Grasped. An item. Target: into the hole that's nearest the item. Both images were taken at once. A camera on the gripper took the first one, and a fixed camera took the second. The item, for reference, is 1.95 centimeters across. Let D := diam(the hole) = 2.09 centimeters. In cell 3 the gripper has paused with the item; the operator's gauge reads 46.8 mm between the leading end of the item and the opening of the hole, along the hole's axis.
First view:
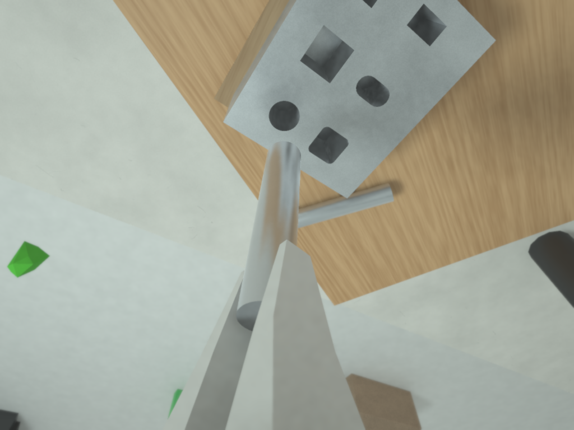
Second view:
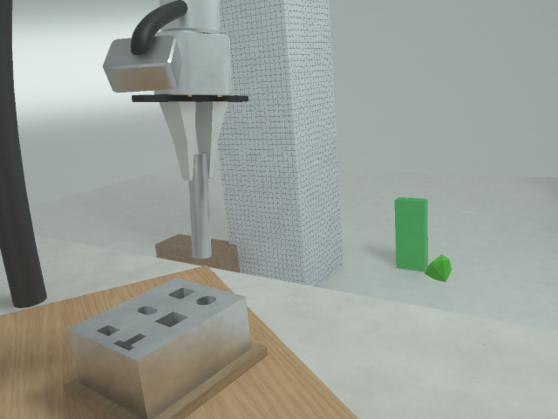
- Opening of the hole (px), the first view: (284, 116)
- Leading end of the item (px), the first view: (284, 156)
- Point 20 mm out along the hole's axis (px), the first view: (284, 127)
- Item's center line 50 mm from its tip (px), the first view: (277, 212)
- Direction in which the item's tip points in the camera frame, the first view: [0.05, -0.64, 0.76]
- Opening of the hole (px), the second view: (205, 300)
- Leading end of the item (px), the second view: (202, 256)
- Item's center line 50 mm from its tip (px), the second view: (199, 208)
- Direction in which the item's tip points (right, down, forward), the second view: [0.01, 0.98, 0.20]
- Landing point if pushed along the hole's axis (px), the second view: (207, 297)
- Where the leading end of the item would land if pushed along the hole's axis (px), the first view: (283, 125)

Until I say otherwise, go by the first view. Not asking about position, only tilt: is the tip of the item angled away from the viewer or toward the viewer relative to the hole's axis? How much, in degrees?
Toward, 4 degrees

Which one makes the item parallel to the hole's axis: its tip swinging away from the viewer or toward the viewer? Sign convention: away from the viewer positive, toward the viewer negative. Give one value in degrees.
4

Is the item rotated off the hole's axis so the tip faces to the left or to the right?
Right

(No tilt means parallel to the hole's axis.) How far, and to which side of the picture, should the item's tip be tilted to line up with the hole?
4° to the left

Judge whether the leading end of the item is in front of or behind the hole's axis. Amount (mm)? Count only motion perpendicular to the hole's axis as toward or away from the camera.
Behind, 6.6 mm

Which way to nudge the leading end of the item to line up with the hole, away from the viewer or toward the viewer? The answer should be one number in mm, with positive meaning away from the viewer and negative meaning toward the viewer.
-6.6

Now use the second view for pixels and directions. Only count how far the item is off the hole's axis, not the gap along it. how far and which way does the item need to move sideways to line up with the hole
2.1 mm left
